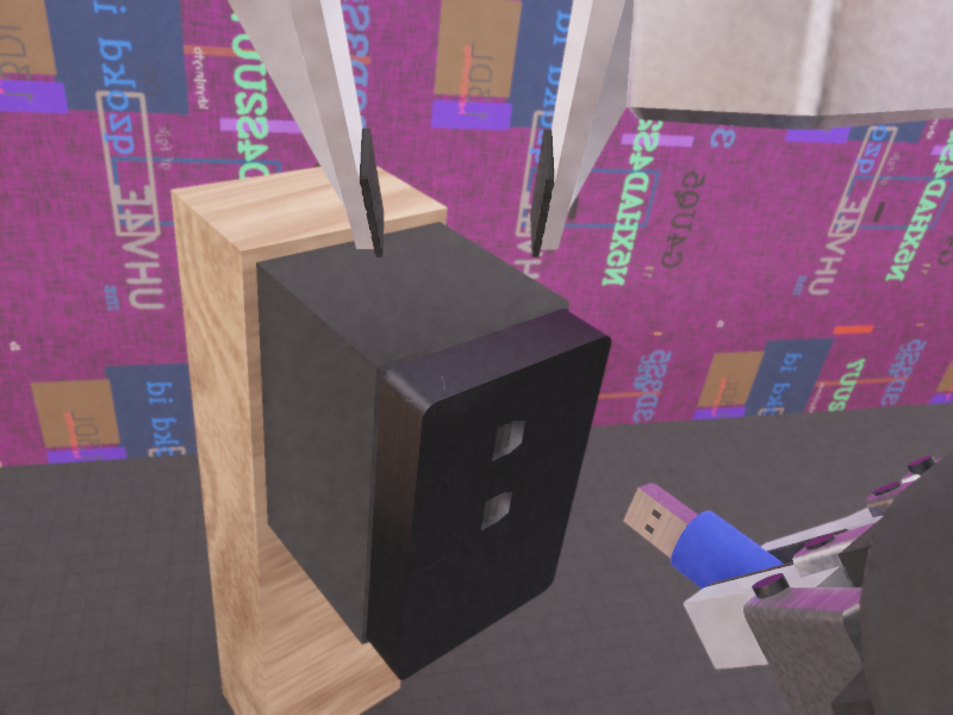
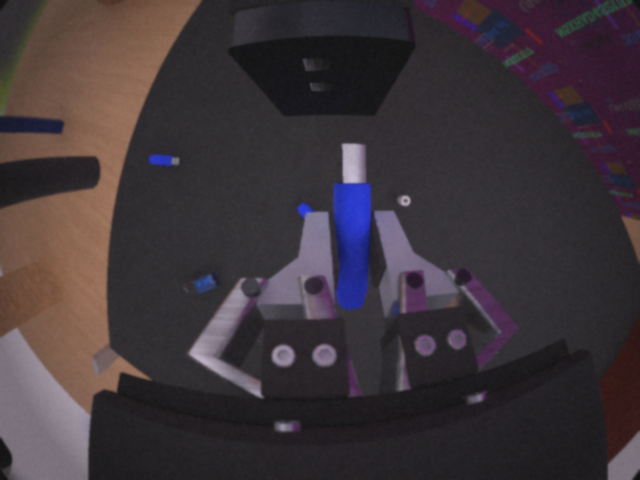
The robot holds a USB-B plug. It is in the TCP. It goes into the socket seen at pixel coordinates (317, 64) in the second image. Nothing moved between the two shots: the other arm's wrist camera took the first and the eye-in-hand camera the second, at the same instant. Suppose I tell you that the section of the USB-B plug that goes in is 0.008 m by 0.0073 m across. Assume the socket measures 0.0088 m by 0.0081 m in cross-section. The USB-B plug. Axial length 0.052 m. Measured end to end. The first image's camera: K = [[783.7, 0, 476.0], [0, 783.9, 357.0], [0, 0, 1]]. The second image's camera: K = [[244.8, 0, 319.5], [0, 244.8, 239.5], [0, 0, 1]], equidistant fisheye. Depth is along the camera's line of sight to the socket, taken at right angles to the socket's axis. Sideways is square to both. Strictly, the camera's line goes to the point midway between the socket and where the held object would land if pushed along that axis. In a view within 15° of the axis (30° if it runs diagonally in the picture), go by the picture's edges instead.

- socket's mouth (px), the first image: [509, 438]
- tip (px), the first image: [640, 499]
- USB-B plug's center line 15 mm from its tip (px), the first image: [703, 547]
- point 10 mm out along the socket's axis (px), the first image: [542, 465]
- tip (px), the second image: [350, 145]
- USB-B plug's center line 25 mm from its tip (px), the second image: [351, 225]
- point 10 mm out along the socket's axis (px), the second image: [317, 91]
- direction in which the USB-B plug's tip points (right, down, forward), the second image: [-0.02, -0.97, -0.24]
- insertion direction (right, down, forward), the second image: [0.00, -0.97, -0.23]
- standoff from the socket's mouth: 27.5 mm
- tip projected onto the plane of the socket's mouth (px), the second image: [349, 65]
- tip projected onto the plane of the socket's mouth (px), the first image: [543, 425]

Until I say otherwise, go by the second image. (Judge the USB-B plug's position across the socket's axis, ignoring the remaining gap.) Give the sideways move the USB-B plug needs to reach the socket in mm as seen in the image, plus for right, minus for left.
-10.3 mm

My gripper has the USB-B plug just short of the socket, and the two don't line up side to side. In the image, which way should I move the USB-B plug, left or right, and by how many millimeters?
Left, 10.3 mm

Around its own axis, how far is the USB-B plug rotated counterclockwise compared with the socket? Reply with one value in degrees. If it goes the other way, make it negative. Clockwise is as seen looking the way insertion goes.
-13

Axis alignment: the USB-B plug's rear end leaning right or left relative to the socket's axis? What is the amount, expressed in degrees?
1° right
